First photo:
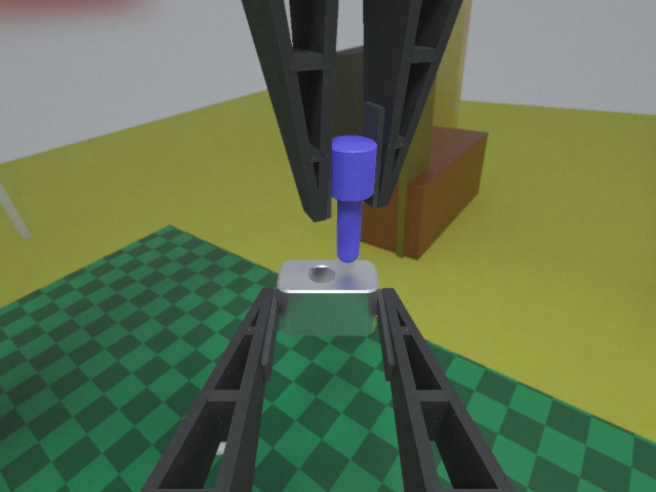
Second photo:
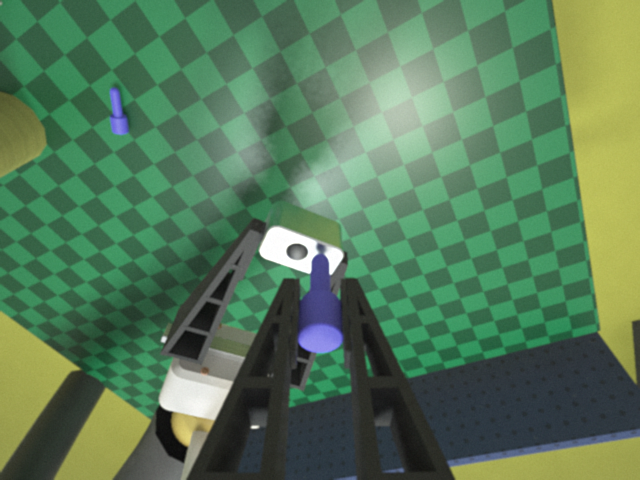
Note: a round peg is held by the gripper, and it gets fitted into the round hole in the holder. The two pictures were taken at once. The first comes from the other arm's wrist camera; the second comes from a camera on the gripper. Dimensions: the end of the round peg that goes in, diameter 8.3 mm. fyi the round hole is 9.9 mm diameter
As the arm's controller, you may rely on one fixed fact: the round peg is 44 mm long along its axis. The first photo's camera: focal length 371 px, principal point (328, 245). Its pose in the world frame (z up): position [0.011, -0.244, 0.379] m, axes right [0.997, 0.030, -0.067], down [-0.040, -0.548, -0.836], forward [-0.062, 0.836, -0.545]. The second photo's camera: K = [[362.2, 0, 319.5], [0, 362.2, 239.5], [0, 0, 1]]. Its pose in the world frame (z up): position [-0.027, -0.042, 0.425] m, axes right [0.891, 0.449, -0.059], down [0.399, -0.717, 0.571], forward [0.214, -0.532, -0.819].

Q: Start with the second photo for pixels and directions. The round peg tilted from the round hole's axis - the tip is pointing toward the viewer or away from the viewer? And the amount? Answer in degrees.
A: 0.0°
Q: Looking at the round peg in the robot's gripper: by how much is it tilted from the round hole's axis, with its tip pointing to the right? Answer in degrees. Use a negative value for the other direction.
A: 0.0
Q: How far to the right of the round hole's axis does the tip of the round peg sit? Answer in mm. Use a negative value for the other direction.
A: 10.3
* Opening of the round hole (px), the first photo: (321, 273)
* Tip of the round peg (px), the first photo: (347, 261)
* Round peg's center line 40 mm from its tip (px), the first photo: (351, 156)
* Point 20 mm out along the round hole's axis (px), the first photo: (321, 226)
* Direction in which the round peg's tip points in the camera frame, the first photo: [0.00, 0.84, 0.55]
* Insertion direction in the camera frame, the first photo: [0.00, 0.84, 0.55]
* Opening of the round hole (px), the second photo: (297, 252)
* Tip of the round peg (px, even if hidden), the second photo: (320, 257)
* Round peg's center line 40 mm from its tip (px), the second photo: (320, 329)
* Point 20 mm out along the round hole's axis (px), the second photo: (294, 283)
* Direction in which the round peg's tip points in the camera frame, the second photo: [0.00, -0.60, 0.80]
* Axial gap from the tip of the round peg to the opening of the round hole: 3.0 mm
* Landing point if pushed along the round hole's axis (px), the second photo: (320, 252)
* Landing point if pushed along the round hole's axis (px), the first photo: (347, 267)
